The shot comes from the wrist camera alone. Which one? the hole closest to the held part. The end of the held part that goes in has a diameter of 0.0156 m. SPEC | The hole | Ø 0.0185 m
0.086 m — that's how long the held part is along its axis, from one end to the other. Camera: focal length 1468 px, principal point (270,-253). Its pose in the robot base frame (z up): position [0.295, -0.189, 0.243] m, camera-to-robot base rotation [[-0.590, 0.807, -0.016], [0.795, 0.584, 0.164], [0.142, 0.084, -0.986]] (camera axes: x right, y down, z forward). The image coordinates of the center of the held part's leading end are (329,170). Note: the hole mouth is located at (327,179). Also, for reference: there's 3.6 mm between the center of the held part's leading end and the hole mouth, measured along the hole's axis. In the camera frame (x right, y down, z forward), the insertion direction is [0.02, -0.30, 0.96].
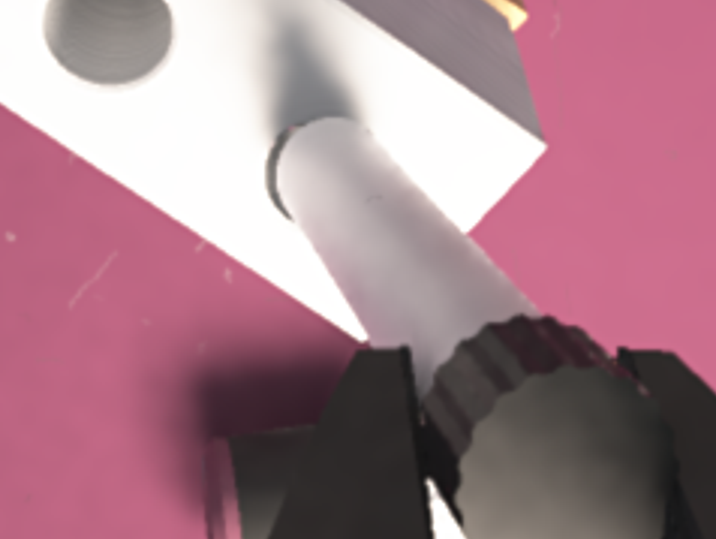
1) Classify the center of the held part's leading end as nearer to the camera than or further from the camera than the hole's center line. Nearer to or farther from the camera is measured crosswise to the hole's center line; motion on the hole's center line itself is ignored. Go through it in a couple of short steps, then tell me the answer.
Tip at (329,170), hole at (327,179)
Gap along the axis ≈ 3.6 mm
Pushed straight in, it lands at (329,156)
Its miss has a component of 23.5 px nearer to the camera
Scale that way ≈ 6.15 px/mm
Offset = 23.5 / 6.15 = 3.8 mm
Answer: nearer

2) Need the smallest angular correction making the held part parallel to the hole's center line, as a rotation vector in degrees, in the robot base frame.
[0, 20, 0]

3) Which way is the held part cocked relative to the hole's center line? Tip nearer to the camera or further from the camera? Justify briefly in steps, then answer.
Tip at (329,170)
50 mm back along its center line: (438,312)
If it were straight, that would be at (338,438)
The difference has a component of 104.3 px nearer to the camera
At about 7.82 px/mm, that's 104.3 / 7.82 = 13.3 mm
Its tail end leans asin(13.3 / 50) = 15° that way, so its tip points further from the camera
Answer: further

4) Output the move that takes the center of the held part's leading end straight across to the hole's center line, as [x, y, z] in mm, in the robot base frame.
[3.0, 2.2, -0.8]

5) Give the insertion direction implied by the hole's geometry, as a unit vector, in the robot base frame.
[-0.27, 0.00, -0.96]

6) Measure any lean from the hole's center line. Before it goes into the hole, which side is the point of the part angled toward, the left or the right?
It's angled toward the left.

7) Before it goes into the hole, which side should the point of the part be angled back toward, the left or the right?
It should be angled back toward the right.

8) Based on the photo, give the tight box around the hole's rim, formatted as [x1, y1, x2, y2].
[262, 122, 392, 235]

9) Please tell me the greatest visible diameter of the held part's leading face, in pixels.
102

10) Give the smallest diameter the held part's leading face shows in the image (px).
95

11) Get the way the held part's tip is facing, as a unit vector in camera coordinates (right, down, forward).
[-0.19, -0.02, 0.98]

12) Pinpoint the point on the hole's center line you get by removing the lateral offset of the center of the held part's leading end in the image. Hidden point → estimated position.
(328,194)
